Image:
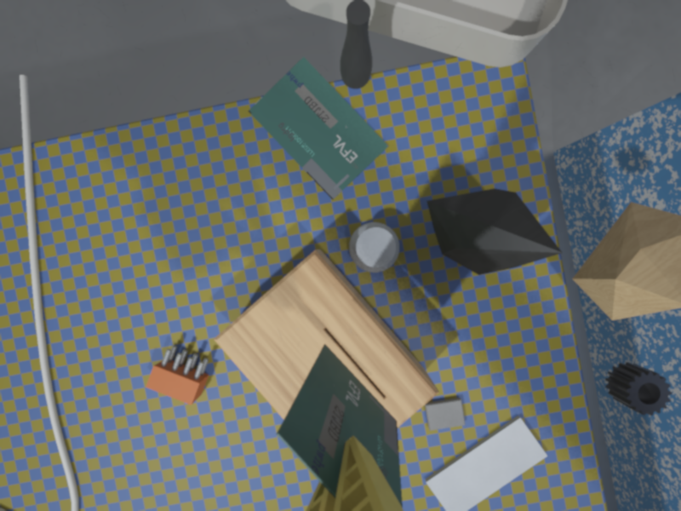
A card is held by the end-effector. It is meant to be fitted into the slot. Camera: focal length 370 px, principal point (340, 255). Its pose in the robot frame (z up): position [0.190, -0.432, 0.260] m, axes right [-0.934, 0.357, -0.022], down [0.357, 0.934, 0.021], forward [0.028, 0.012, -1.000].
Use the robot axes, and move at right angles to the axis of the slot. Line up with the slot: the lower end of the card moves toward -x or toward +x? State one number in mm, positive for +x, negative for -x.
1.7
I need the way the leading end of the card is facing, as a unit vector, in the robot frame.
[-0.11, -0.01, -0.99]
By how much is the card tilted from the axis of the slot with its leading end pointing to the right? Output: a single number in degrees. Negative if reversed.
5.7
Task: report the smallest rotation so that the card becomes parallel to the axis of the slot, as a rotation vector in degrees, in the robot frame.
[0, -6, 0]
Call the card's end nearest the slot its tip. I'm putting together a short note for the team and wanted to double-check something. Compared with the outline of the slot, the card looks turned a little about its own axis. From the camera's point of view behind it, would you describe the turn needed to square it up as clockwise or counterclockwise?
Clockwise
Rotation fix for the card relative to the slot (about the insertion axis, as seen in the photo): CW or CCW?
CW
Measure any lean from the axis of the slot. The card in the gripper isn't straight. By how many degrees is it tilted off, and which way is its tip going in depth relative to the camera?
2.1°, tip toward the camera
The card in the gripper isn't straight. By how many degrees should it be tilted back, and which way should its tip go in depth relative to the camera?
2.1°, tip away from the camera
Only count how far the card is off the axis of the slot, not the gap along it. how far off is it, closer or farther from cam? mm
farther, 1.1 mm
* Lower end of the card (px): (360, 382)
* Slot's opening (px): (355, 363)
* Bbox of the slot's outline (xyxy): [324, 328, 385, 397]
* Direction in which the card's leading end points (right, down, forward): [0.12, -0.06, 0.99]
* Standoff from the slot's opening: 28.5 mm
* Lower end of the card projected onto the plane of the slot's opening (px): (358, 364)
